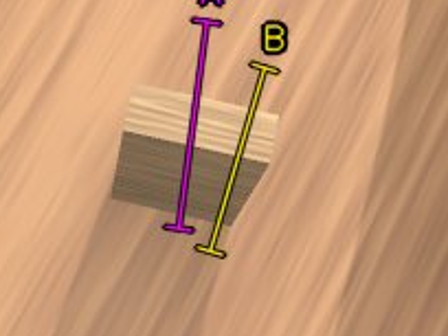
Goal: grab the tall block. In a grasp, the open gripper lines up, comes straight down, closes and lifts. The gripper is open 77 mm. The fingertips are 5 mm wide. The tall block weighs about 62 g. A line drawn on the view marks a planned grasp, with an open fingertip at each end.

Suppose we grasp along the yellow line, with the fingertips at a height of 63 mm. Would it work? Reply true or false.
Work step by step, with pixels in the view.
Open fingertips: [210, 251] and [264, 67]
Way in: clear.
The fingers overlap it by 42 mm from their tips.
Width at the pads: 19 mm
Once gripped, the pads press on it head-on.
Weight: about 62 g
Center of mass: [186, 160], 18 mm horizontally from the middle of where it's gripped
The pads can hold that.
Answer: true
